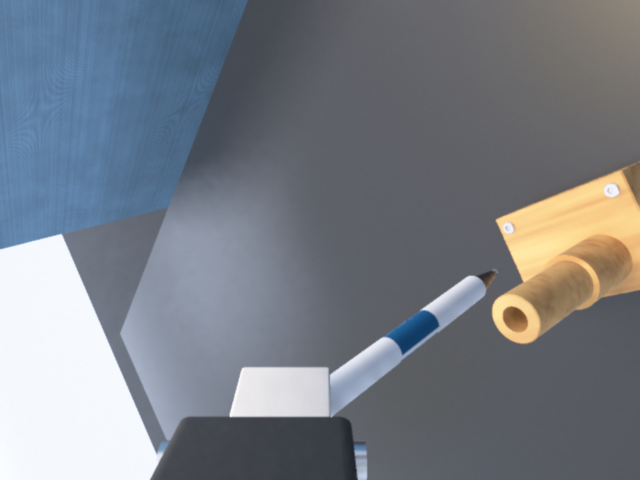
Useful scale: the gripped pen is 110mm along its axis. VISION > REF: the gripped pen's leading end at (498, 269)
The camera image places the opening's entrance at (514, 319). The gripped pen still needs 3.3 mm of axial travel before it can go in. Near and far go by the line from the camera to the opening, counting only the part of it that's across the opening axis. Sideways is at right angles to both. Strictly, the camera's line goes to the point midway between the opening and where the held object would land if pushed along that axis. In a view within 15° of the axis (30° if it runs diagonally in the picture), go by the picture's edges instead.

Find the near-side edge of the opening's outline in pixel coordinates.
(524, 313)
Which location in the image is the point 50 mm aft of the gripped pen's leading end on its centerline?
(403, 340)
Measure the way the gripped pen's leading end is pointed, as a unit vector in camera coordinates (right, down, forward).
[0.70, -0.32, 0.64]
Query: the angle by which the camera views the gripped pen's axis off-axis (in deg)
35°
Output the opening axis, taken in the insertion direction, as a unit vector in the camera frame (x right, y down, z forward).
[0.77, -0.27, 0.58]
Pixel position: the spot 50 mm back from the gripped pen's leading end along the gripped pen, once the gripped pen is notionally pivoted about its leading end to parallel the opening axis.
(388, 329)
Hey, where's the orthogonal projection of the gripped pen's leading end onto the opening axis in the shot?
(509, 323)
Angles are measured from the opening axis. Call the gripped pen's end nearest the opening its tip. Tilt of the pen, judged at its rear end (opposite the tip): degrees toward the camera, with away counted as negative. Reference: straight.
3°
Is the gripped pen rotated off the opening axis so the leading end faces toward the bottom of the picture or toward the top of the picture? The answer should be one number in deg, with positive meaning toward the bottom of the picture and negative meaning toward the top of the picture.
-5
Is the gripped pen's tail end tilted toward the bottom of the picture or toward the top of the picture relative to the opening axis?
down
